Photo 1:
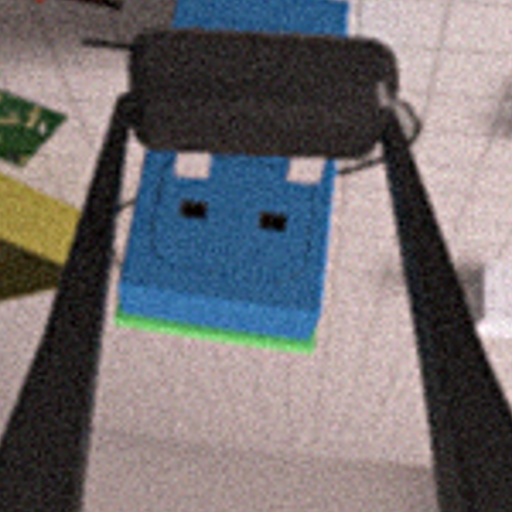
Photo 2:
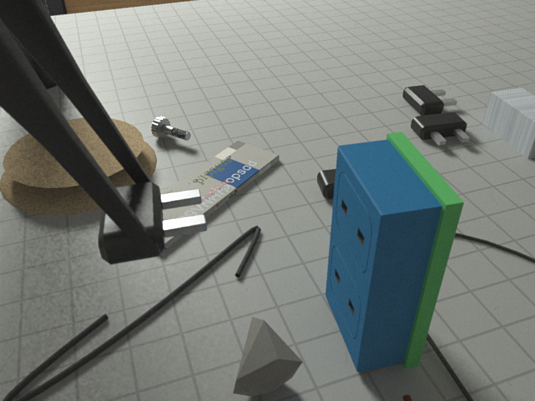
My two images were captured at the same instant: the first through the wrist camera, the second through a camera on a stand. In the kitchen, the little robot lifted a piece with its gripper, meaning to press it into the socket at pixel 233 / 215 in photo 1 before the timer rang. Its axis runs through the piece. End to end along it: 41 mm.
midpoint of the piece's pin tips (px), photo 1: [247, 171]
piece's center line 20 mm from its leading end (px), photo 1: [255, 122]
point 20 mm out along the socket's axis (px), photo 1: [237, 186]
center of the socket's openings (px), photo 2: [352, 221]
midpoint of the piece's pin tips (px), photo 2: [203, 208]
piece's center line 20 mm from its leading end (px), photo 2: [155, 216]
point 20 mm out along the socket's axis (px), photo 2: [310, 227]
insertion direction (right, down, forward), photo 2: [0.98, -0.14, 0.17]
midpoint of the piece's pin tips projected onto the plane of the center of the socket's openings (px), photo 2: [354, 187]
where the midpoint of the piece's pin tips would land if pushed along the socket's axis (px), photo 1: [229, 278]
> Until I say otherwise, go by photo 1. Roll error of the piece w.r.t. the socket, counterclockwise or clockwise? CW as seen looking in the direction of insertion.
counterclockwise
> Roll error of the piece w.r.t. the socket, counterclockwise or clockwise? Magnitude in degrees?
6° counterclockwise
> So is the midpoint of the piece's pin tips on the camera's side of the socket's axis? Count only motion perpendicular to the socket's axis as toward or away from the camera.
yes
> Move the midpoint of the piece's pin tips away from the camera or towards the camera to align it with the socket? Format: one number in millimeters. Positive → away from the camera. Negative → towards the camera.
18.3
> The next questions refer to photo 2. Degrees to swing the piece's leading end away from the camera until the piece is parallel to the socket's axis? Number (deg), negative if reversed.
1
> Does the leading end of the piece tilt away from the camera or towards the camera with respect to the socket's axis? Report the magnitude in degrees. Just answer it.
1° towards
